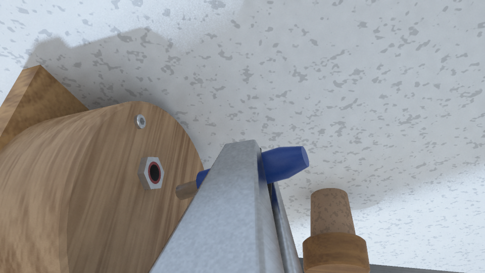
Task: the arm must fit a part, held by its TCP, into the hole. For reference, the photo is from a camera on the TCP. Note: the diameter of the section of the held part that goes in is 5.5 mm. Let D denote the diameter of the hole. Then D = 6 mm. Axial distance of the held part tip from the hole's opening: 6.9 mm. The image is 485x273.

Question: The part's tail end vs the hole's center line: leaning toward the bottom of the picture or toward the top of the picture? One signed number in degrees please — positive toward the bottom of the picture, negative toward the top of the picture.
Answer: -8
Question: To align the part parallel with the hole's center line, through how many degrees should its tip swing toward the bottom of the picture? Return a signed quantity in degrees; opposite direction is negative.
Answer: -8
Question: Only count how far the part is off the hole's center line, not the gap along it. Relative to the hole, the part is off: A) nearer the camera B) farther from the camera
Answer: B
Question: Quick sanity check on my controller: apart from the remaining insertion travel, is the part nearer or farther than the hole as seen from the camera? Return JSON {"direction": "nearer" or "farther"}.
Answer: {"direction": "farther"}
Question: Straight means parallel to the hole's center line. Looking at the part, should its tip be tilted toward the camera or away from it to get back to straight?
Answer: toward
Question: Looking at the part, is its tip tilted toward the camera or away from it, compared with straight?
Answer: away
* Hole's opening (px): x=154, y=172
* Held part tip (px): x=178, y=193
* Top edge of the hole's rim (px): x=153, y=164
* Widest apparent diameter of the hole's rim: 17 px
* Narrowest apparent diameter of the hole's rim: 9 px
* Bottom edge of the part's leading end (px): x=179, y=198
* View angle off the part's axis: 56 degrees
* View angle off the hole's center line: 58 degrees
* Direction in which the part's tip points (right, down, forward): [-0.88, 0.29, 0.37]
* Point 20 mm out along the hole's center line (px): x=205, y=165
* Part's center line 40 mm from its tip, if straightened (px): x=288, y=179
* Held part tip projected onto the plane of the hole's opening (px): x=161, y=195
